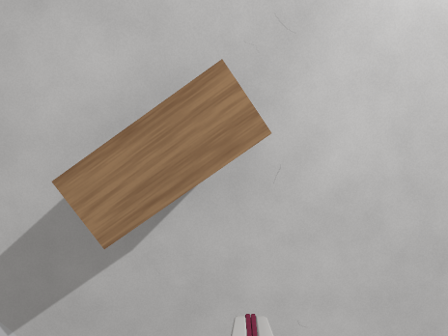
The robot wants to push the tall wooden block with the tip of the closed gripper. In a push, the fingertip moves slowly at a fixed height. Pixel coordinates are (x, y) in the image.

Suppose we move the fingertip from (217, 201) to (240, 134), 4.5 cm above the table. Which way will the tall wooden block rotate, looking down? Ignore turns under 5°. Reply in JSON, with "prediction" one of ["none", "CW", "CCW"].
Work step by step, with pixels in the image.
In the image, it goes mostly up.
The center of mass is at (171, 150).
The push's line passes right of the center of mass.
Pushing up, right of the center of mass, turns it counterclockwise.
Answer: {"prediction": "CCW"}
